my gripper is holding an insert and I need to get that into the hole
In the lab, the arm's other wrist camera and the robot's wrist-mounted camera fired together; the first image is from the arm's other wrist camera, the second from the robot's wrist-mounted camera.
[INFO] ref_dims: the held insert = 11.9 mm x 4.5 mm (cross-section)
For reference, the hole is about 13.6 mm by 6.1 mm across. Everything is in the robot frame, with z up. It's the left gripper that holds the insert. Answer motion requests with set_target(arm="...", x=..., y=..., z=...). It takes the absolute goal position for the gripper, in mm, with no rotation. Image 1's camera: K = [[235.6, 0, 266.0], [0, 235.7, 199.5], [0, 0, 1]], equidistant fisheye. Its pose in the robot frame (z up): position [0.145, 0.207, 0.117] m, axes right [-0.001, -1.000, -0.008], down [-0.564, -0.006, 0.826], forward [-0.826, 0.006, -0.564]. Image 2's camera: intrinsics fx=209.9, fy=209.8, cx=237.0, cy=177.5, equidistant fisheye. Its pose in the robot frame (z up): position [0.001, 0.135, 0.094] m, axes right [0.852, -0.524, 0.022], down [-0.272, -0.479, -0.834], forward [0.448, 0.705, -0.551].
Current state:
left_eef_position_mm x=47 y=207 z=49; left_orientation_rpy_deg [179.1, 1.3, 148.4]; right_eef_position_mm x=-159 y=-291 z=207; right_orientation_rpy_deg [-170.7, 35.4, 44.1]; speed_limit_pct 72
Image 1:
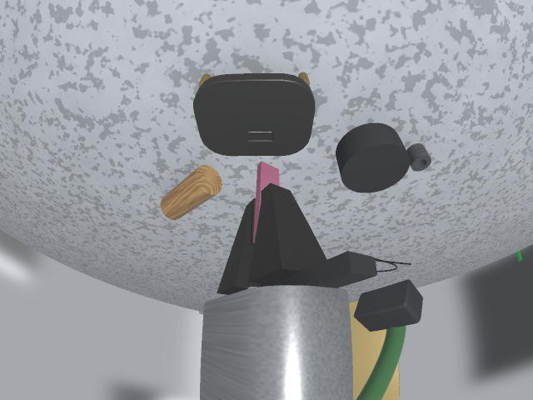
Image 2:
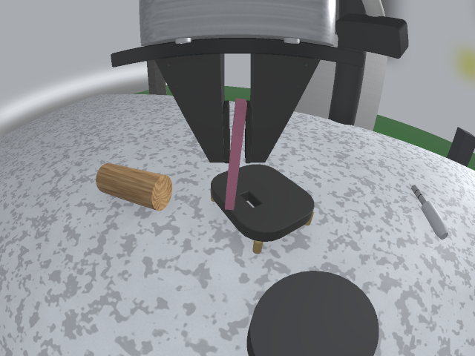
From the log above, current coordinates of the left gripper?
x=47 y=207 z=49
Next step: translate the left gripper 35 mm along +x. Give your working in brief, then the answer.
Now at x=47 y=207 z=49
Move by x=35 y=0 z=0
x: 47 + 35 = 82
y: 207 + 0 = 207
z: 49 + 0 = 49
Answer: set_target(arm="left", x=82, y=207, z=49)
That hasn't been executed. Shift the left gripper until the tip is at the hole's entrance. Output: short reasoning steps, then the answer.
Now at x=47 y=207 z=49
Move by x=17 y=5 z=-8
x: 47 + 17 = 64
y: 207 + 5 = 212
z: 49 - 8 = 41
Answer: set_target(arm="left", x=64, y=212, z=41)
